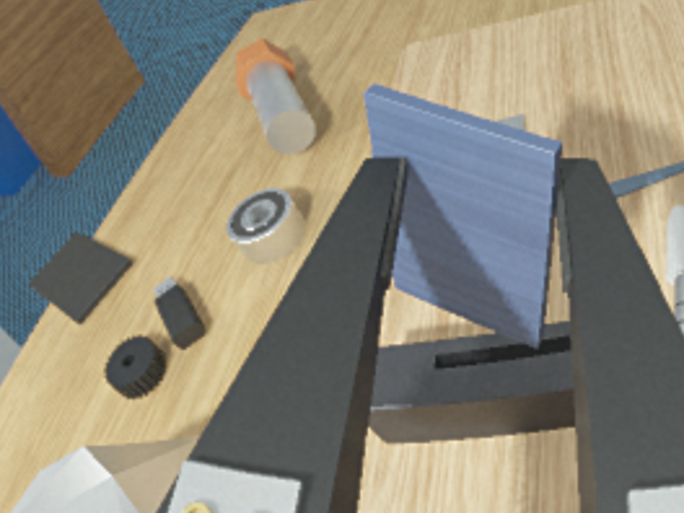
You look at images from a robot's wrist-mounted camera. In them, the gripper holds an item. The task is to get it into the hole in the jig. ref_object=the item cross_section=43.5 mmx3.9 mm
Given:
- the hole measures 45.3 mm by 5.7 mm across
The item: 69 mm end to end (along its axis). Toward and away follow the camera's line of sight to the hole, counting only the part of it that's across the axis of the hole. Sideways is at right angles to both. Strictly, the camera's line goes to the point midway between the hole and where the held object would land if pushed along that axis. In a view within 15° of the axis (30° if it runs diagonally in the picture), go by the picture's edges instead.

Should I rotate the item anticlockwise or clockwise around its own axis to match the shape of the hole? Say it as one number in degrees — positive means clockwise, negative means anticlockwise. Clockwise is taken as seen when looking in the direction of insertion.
-26
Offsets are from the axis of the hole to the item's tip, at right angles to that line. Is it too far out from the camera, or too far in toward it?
Too far in toward the camera, 4 mm.
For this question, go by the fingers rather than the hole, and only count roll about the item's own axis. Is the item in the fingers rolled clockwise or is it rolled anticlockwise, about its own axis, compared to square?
clockwise
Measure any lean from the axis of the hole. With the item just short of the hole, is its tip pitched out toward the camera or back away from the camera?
Back away from the camera
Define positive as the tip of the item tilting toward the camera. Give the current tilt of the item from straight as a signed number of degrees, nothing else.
-7
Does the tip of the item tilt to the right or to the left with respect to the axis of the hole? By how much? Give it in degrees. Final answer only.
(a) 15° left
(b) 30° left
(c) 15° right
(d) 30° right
a
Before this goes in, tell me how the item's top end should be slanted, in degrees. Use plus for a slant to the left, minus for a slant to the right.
+15°
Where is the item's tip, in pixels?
(466, 313)
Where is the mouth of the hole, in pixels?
(504, 353)
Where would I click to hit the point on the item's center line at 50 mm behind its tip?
(460, 184)
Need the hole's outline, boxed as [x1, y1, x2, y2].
[434, 334, 577, 369]
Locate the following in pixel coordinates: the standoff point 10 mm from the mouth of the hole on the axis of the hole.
(495, 337)
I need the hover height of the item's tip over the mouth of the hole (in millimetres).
31 mm
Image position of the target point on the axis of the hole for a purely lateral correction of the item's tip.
(473, 298)
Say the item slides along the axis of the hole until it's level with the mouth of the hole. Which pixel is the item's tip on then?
(498, 368)
